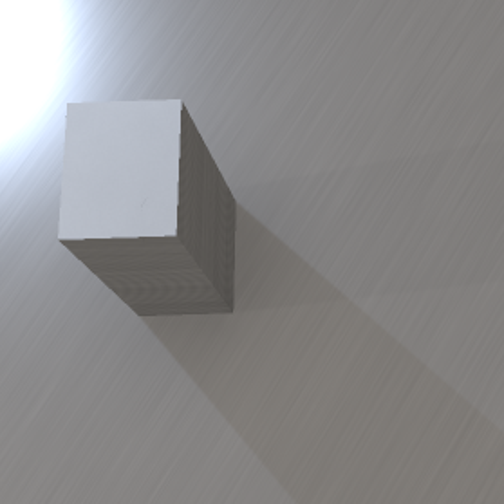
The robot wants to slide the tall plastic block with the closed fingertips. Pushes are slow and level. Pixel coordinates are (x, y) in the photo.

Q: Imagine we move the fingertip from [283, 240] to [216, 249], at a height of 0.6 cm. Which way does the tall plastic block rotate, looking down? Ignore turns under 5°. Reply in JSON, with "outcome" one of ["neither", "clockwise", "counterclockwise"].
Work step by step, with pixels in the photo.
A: In the photo, it goes mostly left.
The center of mass is at [158, 218]. Projected to the push's height, it's at [185, 254].
The push's line passes through the center of mass.
Pushing left, through the center of mass, slides it with almost no turn.
Answer: {"outcome": "neither"}
